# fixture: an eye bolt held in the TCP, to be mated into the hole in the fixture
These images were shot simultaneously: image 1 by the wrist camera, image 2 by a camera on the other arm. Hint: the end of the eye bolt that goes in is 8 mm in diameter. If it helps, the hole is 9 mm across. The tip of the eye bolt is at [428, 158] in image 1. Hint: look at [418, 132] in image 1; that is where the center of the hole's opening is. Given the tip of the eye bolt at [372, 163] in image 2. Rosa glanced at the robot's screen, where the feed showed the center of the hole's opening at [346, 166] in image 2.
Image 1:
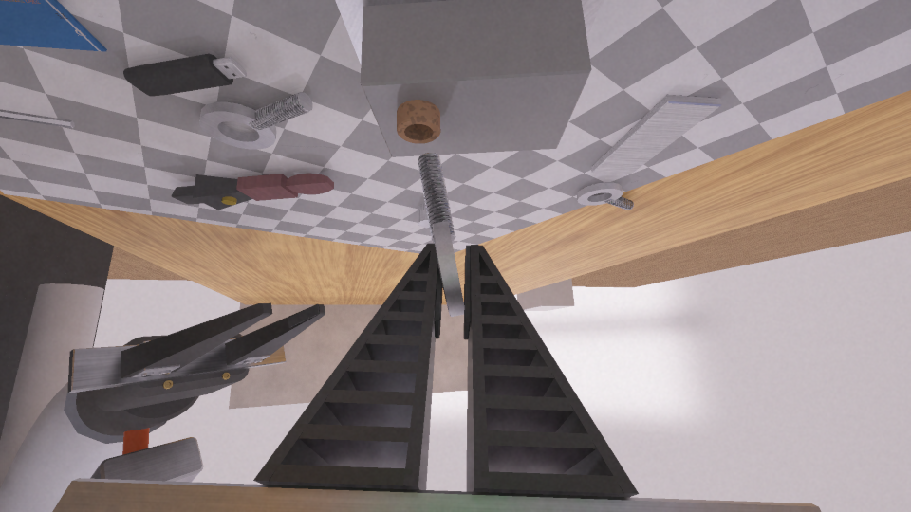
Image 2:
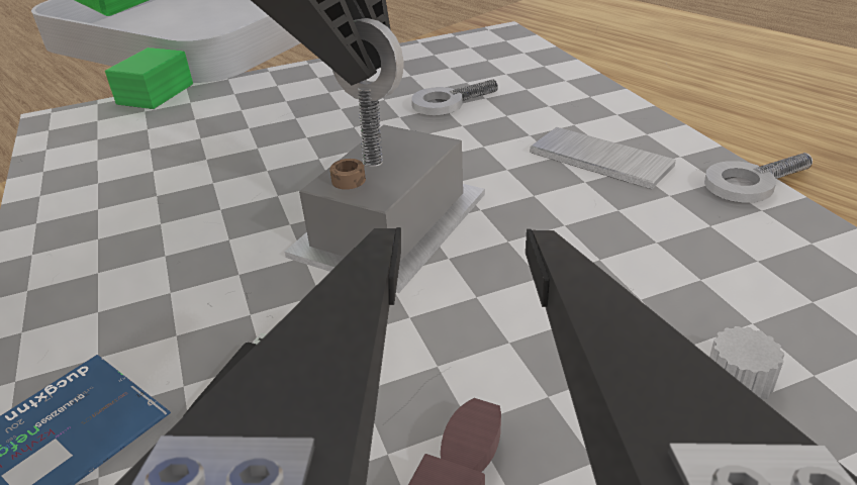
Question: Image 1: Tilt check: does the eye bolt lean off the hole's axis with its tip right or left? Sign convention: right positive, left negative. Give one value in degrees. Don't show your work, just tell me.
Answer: -8.3
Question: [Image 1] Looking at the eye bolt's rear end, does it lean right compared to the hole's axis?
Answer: Yes
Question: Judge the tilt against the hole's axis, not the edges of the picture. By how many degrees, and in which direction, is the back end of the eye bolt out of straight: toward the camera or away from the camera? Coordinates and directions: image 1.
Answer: 4.0°, toward the camera
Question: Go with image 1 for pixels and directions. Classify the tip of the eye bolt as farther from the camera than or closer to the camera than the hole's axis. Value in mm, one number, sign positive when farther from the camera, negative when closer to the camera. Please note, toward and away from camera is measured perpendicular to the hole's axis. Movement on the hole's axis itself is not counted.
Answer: +11.2
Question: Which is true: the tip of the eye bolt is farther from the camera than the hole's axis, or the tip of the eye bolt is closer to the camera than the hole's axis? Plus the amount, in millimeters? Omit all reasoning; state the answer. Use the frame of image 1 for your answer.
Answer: 11.2 mm farther
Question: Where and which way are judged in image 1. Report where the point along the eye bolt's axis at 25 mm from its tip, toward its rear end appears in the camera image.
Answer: [441, 225]
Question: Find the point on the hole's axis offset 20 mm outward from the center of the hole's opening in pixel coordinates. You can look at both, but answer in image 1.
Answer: [419, 191]
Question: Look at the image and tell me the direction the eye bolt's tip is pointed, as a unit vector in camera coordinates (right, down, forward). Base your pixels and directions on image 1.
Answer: [-0.18, -0.94, 0.29]
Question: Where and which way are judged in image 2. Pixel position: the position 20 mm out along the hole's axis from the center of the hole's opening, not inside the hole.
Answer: [340, 120]
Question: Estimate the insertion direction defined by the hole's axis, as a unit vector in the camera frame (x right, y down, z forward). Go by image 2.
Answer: [0.05, 0.81, 0.58]
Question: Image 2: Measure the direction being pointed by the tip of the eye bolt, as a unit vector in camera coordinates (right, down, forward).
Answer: [0.03, 0.89, 0.45]
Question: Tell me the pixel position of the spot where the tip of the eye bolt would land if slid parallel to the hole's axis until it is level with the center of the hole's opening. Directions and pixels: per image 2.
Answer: [373, 169]
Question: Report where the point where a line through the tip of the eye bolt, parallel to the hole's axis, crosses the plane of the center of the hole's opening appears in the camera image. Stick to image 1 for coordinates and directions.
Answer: [428, 151]
